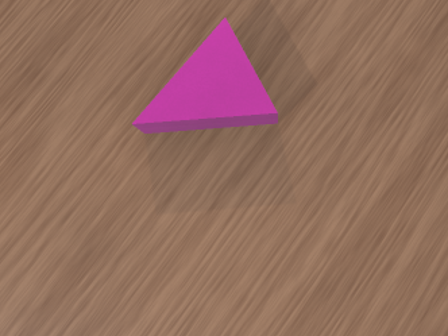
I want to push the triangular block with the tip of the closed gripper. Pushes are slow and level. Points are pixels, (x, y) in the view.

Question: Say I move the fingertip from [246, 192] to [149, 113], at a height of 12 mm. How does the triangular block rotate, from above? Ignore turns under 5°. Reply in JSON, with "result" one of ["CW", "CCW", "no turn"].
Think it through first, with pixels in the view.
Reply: In the view, it goes mostly left.
The center of mass is at [215, 90].
The push's line passes below the center of mass.
Pushing left, below the center of mass, turns it clockwise.
Answer: {"result": "CW"}
